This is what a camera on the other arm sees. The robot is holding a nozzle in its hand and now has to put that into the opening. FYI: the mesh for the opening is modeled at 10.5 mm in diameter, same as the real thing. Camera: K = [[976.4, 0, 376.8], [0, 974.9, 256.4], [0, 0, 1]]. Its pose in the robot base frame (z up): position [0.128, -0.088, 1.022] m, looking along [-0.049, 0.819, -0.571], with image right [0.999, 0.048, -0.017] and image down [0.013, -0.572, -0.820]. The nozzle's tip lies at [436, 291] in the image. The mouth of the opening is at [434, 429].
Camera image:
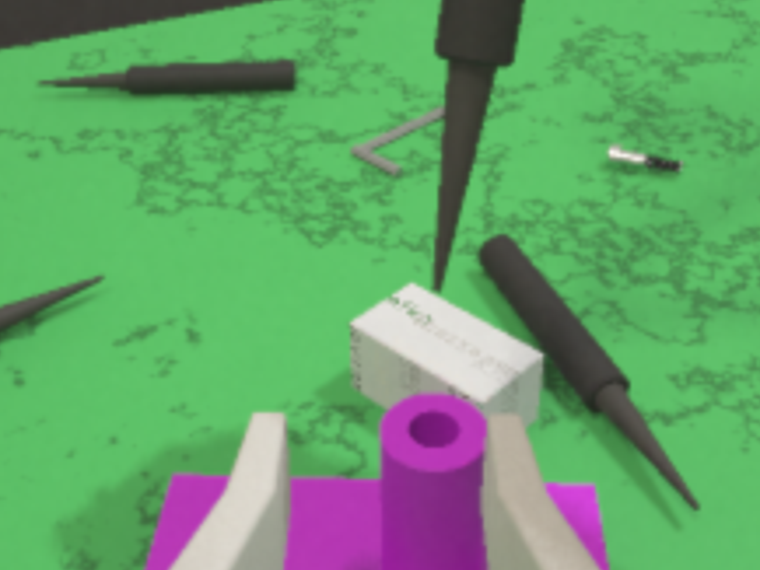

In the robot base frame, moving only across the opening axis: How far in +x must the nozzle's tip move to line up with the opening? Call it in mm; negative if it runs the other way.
0.1
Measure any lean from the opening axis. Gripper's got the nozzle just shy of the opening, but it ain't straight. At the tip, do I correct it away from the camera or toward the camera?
Away
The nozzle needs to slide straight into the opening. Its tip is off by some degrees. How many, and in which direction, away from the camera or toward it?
19 degrees, toward the camera.
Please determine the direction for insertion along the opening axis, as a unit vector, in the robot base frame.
[0.00, 0.00, -1.00]
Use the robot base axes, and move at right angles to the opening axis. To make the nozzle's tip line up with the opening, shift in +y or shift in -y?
-y
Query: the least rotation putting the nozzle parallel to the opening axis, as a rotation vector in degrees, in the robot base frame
[19, -8, 0]
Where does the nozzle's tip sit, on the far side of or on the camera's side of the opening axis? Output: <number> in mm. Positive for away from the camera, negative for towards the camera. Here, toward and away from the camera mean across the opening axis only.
4.7
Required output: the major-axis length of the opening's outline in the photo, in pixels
52 px
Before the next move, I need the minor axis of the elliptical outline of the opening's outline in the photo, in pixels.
37 px
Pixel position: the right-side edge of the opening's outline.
[460, 430]
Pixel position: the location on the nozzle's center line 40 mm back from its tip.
[470, 76]
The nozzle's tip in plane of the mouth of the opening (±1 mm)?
no
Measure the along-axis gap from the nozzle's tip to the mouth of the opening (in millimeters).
31.2 mm
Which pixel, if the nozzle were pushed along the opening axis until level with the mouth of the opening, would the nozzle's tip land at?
[433, 412]
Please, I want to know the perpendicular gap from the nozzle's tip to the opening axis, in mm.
4.7 mm
